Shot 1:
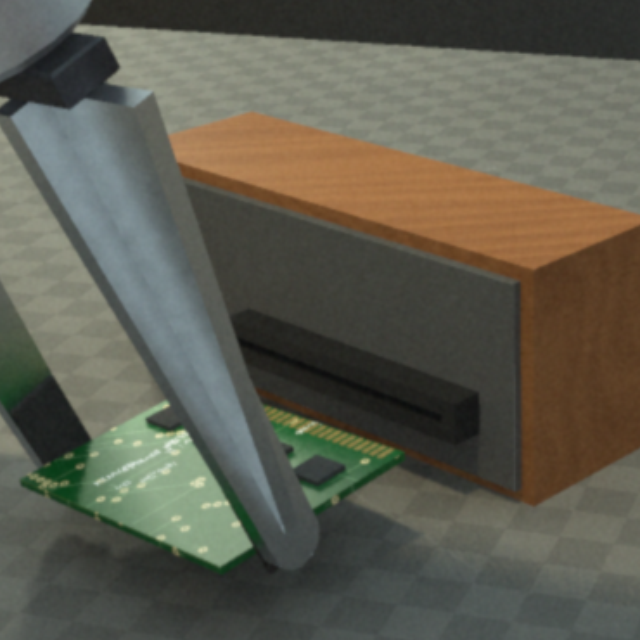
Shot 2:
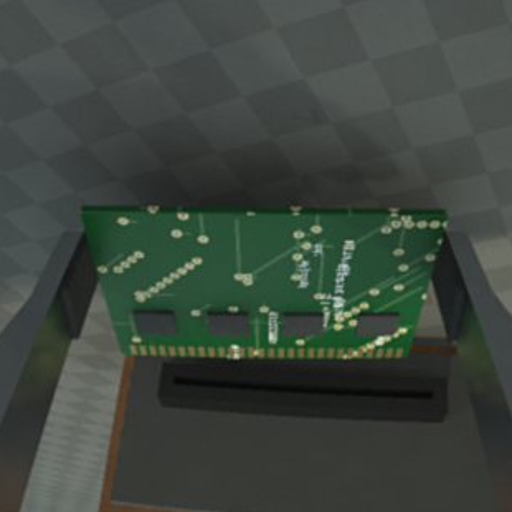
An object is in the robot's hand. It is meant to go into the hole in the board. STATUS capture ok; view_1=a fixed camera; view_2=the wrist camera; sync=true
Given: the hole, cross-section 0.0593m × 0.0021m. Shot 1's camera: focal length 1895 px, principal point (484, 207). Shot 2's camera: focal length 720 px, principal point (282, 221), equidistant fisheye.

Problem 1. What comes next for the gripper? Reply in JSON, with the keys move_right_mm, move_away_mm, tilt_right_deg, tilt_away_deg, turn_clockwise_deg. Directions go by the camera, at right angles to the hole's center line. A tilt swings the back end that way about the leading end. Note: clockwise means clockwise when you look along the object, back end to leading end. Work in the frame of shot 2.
{"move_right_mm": 8.4, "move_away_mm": -0.5, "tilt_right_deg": -1, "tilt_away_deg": -7, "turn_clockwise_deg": 4}
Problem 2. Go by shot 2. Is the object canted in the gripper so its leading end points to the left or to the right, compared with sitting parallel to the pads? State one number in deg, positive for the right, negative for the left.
-1
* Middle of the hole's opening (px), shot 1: (333, 378)
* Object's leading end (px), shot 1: (297, 418)
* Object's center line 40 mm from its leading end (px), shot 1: (130, 515)
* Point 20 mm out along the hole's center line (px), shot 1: (258, 411)
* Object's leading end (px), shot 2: (264, 355)
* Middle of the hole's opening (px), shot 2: (303, 389)
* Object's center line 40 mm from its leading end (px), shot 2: (263, 225)
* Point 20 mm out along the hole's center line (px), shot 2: (305, 352)
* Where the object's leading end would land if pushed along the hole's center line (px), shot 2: (266, 387)
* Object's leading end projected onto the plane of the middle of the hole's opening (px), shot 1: (363, 389)
